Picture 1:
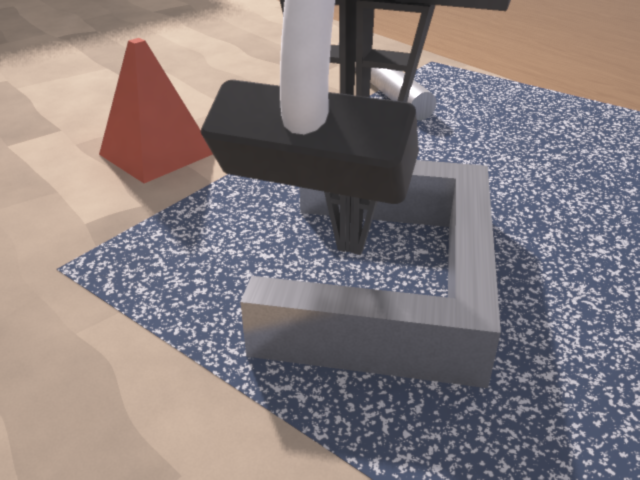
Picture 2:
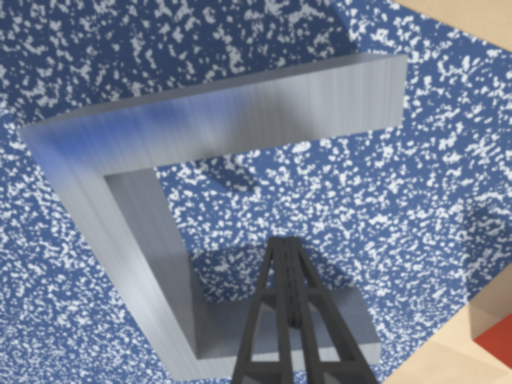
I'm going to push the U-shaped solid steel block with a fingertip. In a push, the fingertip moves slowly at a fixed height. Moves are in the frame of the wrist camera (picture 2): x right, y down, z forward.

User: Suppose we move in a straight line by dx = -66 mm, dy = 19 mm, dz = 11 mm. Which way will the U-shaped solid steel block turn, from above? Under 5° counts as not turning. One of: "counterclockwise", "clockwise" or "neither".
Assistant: neither

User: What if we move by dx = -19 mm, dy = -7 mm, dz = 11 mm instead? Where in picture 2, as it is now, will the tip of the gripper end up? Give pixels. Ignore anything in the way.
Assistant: (239, 220)

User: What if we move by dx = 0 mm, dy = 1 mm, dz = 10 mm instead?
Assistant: (280, 238)
